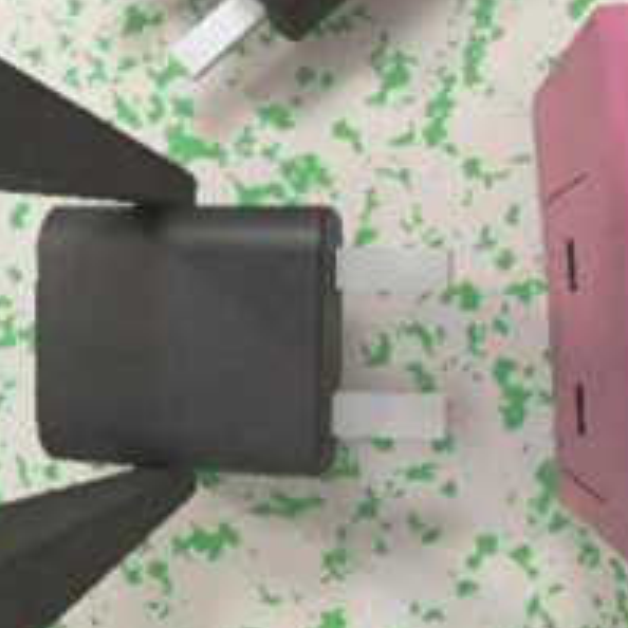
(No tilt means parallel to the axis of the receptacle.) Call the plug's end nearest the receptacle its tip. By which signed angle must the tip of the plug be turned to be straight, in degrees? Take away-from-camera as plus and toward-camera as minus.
+5.6°

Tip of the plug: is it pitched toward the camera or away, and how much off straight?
Toward, 5.6°

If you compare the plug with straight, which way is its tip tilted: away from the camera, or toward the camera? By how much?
Toward the camera, 5.6 degrees

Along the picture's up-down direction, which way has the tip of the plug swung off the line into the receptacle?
Downward

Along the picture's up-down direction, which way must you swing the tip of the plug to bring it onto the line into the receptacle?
Upward

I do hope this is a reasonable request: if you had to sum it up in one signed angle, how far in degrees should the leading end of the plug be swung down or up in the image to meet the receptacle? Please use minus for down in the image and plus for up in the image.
+5.2°
